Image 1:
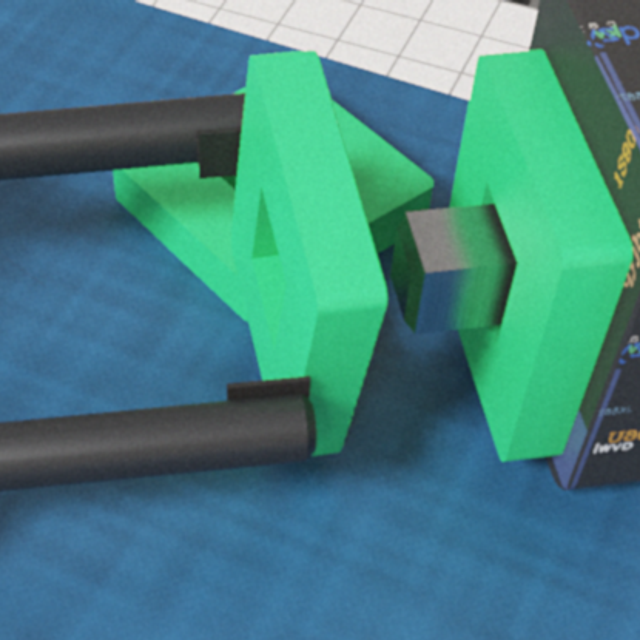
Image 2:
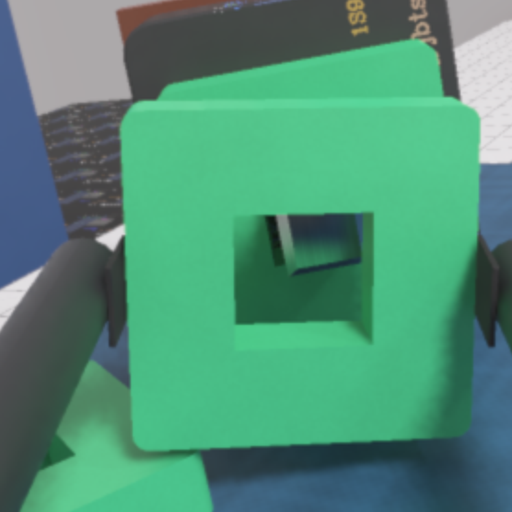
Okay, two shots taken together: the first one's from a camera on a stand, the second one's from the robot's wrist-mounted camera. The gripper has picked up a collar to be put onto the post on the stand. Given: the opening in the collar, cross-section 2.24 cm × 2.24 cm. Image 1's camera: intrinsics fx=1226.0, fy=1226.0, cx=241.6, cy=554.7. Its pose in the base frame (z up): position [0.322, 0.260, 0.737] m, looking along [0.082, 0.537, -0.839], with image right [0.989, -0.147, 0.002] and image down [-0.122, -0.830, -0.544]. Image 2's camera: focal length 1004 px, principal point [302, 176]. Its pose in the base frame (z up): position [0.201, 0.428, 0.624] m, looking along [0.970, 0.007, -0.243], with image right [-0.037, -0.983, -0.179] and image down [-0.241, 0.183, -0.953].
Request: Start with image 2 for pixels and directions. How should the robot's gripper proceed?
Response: Tilt the collar's tail end 3° to the left and 2° away from the viewer, pivoting on its leading end. Roll it 10° anticlockwise, as seen from its tail end. Shift the collar 5 mm to the right. Then slide it straight on.
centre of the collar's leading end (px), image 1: [328, 262]
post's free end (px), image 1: [400, 275]
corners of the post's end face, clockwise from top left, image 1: [397, 228], [411, 274], [403, 320], [390, 275]
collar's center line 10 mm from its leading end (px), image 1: [278, 269]
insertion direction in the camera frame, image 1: [0.99, -0.12, 0.08]
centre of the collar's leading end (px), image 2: [297, 260]
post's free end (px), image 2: [324, 231]
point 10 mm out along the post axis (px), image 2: [327, 248]
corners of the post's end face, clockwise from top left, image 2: [285, 206], [351, 194], [362, 256], [297, 268]
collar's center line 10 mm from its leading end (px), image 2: [303, 277]
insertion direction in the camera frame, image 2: [-0.04, -0.24, 0.97]
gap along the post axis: 13 mm
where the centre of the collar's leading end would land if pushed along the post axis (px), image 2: [295, 238]
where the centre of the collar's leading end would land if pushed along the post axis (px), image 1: [394, 256]
